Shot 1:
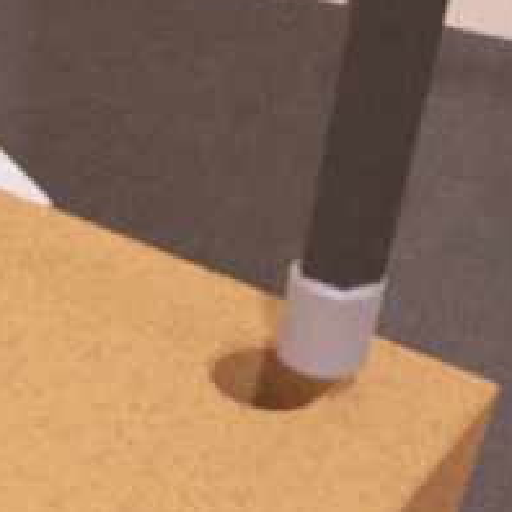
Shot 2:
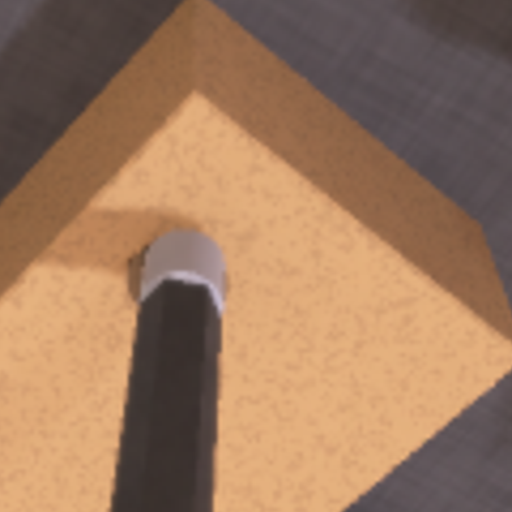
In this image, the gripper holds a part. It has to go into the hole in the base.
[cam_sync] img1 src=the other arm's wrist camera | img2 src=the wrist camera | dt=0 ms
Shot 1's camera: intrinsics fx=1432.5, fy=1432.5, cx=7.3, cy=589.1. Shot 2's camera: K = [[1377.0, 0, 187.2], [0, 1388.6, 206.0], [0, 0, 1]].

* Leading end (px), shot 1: (320, 359)
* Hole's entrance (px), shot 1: (267, 373)
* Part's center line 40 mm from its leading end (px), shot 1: (391, 26)
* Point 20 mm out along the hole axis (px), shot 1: (297, 228)
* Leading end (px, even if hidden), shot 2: (185, 260)
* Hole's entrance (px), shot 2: (174, 283)
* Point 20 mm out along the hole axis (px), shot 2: (172, 369)
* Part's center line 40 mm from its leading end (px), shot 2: (167, 452)
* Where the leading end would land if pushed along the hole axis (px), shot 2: (185, 248)
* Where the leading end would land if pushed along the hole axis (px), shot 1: (315, 380)

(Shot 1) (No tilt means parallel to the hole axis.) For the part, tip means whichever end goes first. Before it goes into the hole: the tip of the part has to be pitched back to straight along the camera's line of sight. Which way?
Away from the lens

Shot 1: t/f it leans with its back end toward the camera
false

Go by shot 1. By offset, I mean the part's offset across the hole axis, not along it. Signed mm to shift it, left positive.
5.8 mm

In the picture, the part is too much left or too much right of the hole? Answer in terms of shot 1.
Too much right
